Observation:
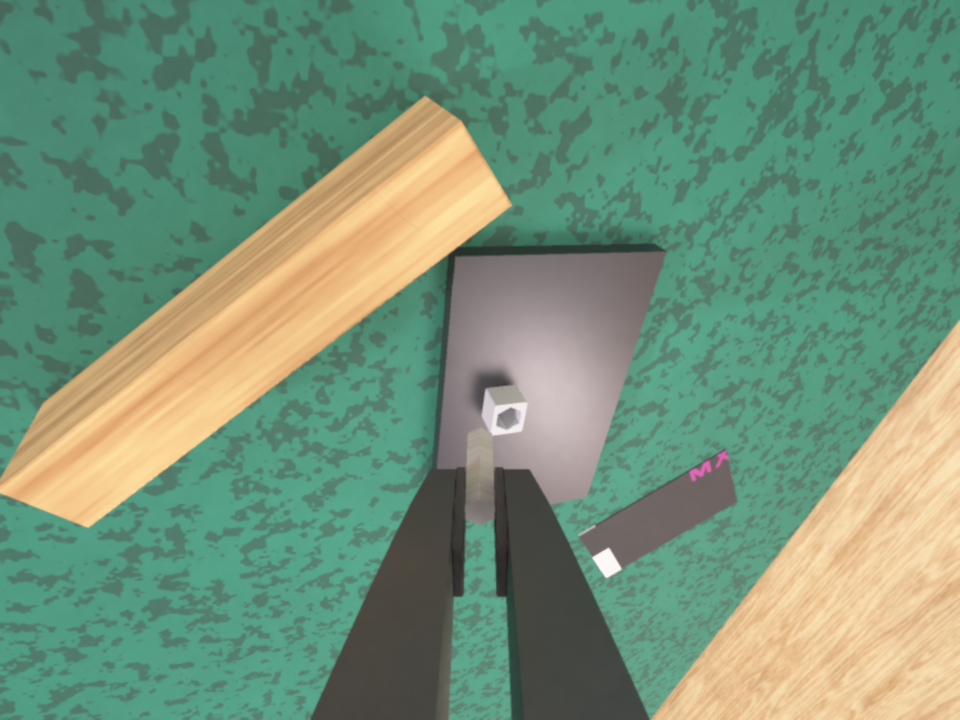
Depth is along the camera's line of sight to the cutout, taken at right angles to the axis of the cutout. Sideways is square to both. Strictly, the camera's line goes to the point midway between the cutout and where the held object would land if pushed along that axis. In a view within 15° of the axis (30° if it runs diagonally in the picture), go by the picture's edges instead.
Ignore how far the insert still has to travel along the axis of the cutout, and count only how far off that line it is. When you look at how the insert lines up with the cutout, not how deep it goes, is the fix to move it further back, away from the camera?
Yes
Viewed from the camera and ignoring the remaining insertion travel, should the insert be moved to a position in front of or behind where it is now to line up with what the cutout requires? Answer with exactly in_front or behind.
behind
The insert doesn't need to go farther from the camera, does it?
Yes, it does.
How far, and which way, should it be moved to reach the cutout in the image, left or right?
11 mm right
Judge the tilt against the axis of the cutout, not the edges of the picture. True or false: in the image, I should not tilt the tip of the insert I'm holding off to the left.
False
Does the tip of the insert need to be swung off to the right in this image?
No.
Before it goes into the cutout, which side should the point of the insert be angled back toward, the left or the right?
It should be angled back toward the left.
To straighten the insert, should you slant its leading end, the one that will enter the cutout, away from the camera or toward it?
toward
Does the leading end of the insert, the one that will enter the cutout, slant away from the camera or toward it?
away
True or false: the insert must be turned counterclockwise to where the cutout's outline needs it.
False
